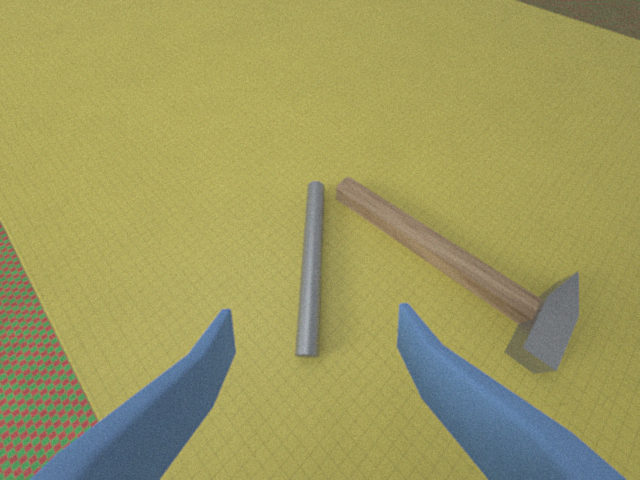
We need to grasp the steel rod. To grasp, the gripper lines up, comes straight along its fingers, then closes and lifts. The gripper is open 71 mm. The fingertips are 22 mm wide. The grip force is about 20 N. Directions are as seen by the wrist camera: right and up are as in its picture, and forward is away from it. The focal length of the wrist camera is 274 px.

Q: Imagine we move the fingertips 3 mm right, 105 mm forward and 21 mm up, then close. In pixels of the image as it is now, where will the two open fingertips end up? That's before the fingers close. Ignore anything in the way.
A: [278, 263] and [365, 260]

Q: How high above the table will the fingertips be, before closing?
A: 13 mm

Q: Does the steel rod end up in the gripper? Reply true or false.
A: true

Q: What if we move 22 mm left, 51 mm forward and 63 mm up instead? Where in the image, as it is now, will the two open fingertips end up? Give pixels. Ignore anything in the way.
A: [224, 202] and [339, 199]

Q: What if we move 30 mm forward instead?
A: [251, 313] and [382, 309]

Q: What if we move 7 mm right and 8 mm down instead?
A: [249, 351] and [413, 345]

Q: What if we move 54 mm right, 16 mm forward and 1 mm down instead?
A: [355, 322] and [498, 317]
